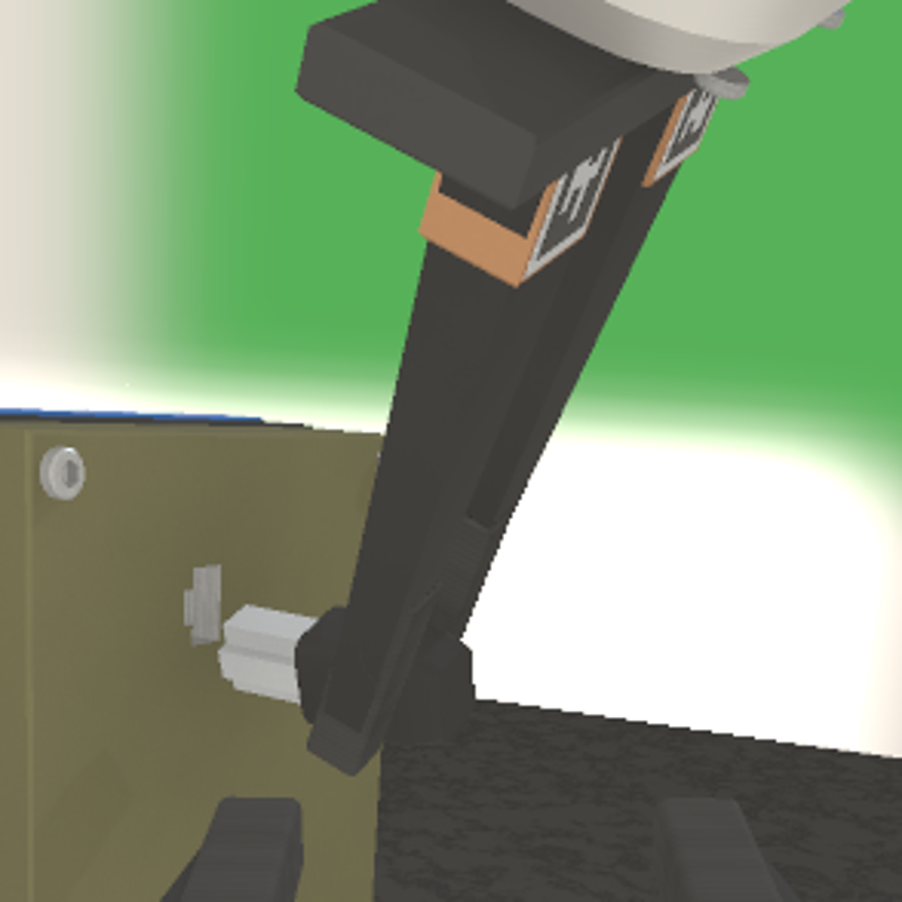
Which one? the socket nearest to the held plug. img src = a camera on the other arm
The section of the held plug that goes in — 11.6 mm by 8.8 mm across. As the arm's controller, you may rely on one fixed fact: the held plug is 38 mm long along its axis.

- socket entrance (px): (206, 605)
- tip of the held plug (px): (238, 646)
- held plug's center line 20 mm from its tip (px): (349, 670)
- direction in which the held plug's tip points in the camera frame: [-0.89, -0.22, 0.41]
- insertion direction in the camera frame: [-0.88, -0.18, 0.44]
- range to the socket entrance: 22.9 cm
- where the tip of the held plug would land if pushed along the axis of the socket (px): (207, 641)
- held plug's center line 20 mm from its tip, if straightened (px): (348, 664)
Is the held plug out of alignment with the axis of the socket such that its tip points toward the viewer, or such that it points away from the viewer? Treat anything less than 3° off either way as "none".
none
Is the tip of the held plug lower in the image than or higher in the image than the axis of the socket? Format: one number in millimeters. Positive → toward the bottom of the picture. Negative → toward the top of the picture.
5.6
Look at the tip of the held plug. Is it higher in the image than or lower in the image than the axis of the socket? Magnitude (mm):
5.6 mm lower
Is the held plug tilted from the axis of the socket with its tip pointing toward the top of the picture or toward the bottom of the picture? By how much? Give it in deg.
2° up
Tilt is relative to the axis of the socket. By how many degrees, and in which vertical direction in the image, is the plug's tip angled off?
2° up
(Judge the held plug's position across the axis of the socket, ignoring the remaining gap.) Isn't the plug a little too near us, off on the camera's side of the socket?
No
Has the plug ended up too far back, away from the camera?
Yes
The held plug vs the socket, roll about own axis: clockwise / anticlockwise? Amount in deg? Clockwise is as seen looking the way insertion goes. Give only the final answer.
22° anticlockwise
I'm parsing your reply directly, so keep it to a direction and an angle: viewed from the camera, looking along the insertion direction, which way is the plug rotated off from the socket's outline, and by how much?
counterclockwise 22°
